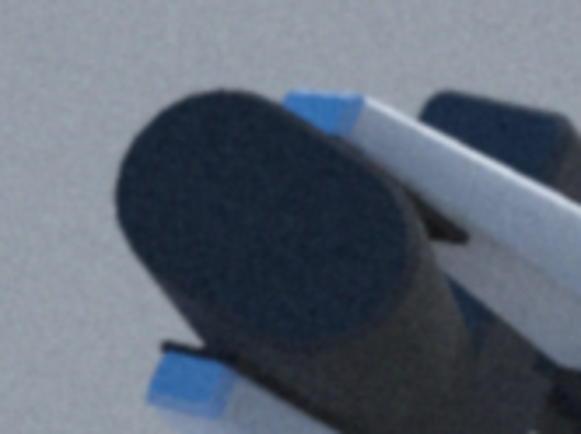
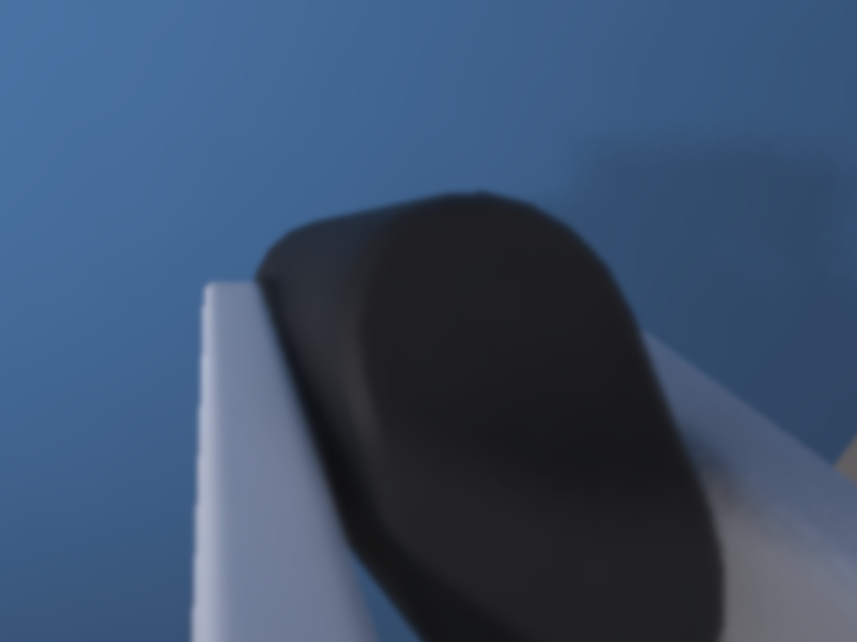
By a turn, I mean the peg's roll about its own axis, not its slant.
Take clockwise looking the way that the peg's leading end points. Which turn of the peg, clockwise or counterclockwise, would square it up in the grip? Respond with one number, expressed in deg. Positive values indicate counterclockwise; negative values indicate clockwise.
-12.1

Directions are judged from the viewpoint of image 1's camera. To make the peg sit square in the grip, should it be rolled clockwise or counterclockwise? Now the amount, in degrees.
counterclockwise, 12.1°

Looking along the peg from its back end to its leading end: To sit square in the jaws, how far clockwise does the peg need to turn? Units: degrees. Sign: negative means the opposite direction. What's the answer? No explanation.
12.1
